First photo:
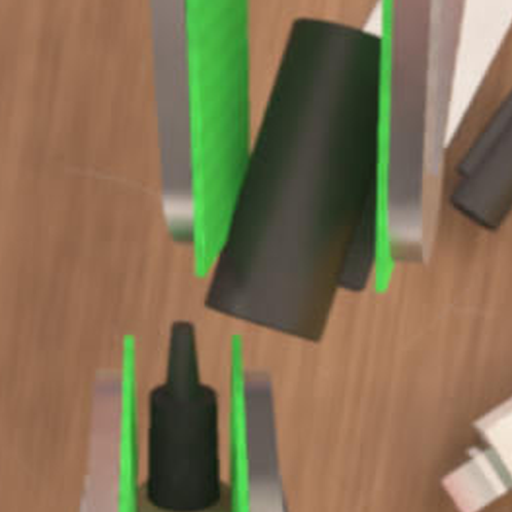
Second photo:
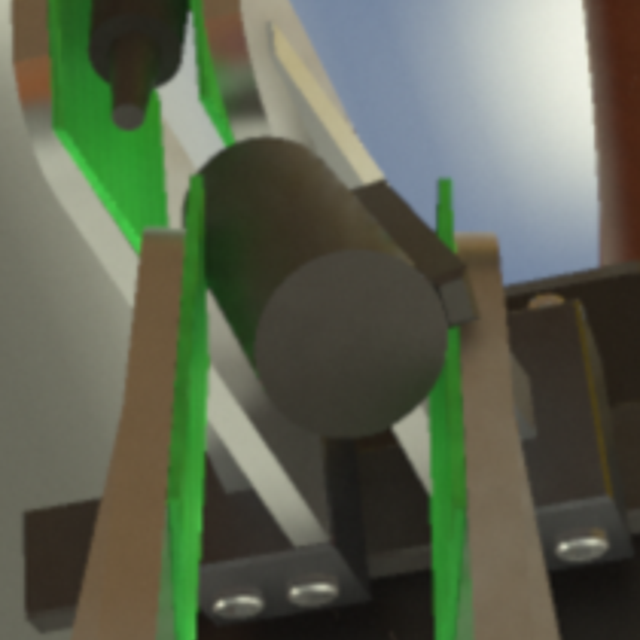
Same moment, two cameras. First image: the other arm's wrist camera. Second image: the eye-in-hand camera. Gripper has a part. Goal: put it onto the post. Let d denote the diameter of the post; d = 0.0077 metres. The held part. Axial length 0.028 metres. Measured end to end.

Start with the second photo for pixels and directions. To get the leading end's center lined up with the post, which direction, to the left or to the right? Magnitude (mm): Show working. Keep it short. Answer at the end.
Leading end at (261, 215), post at (128, 117)
Gap along the axis ≈ 3.3 mm
Pushed straight on, it lands at (262, 185)
Its miss has a component of 139.6 px to the right
Scale that way ≈ 14.19 px/mm
Offset = 139.6 / 14.19 = 9.8 mm
Final answer: left, 9.8 mm
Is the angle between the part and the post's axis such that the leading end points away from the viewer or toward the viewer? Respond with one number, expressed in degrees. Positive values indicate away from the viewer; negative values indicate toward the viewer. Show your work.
Leading end at (261, 215)
20 mm back along its center line: (322, 302)
If it were straight, that would be at (254, 417)
The difference has a component of 96.3 px toward the viewer
At about 11.72 px/mm, that's 96.3 / 11.72 = 8.2 mm
Its tail end leans asin(8.2 / 20) = 24° that way, so its leading end points away from the viewer
Final answer: 24
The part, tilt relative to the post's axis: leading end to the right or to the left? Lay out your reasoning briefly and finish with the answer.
Leading end at (261, 215)
20 mm back along its center line: (322, 302)
If it were straight, that would be at (254, 417)
The difference has a component of 56.9 px to the right
At about 15.98 px/mm, that's 56.9 / 15.98 = 3.6 mm
Its tail end leans asin(3.6 / 20) = 10° that way, so its leading end points to the left
Final answer: left
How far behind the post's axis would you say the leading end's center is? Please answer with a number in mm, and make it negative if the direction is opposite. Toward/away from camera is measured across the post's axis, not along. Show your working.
The second photo: leading end at (261, 215), post at (128, 117)
The first photo: leading end at (261, 324), post at (182, 325)
Let g be the gap along the axis, d the offset away from the second photo's camera, and s the offset to the right in the second photo
s ≈ 9.8 mm
In the second photo it looks 5.7 mm out along the axis: 0.61 g + 0.79 d - 0.04 s = 5.7
In the first photo it looks 0.0 mm out along the axis: 0.93 g - 0.35 d - 0.13 s = 0.0
Solving: g = 3.3 mm, d = 5.2 mm
Final answer: 5.2
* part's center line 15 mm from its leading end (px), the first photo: (309, 172)
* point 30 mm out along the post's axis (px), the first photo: (180, 26)
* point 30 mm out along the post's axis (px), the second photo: (93, 422)
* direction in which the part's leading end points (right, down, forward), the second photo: [-0.17, -0.24, 0.96]
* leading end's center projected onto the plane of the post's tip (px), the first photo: (261, 357)
